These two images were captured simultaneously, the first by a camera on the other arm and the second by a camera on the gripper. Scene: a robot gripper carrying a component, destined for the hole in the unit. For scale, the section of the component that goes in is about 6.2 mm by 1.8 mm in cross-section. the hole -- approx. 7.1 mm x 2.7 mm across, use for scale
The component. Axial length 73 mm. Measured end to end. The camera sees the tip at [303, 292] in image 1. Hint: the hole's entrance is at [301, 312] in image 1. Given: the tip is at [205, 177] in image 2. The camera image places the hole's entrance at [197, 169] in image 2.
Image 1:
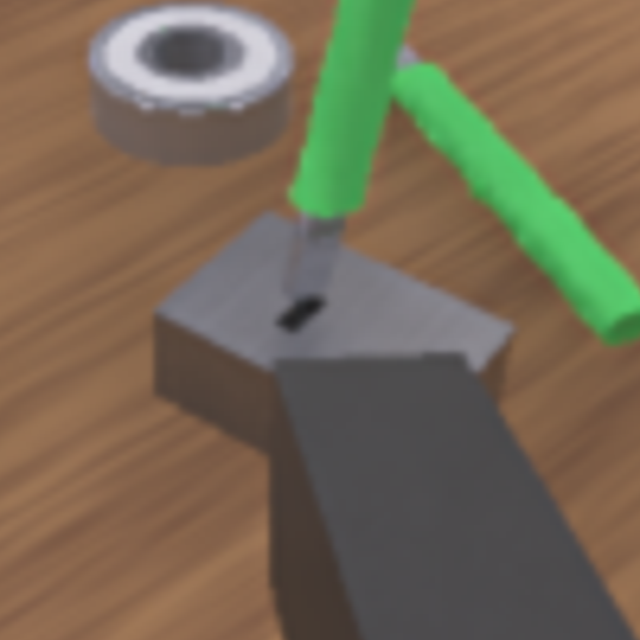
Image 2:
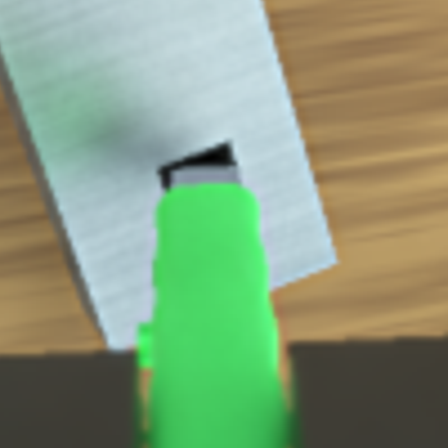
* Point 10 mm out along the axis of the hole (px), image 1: [306, 246]
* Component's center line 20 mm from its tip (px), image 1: [342, 138]
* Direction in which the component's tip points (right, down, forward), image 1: [-0.14, 0.81, 0.58]
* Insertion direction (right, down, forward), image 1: [0.05, 0.70, 0.72]
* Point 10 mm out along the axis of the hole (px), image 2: [227, 194]
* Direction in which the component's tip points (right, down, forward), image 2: [0.00, -0.41, 0.91]
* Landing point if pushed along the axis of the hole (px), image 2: [197, 169]
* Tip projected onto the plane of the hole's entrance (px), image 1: [301, 312]
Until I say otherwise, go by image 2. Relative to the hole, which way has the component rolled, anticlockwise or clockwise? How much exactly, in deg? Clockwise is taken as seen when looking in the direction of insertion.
Clockwise, 15°
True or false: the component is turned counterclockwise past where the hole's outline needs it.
False
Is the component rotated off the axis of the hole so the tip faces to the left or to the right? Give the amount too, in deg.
Right, 15°
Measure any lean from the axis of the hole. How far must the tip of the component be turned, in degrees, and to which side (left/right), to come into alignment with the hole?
15 degrees, left
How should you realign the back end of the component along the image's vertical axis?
Tilt it up
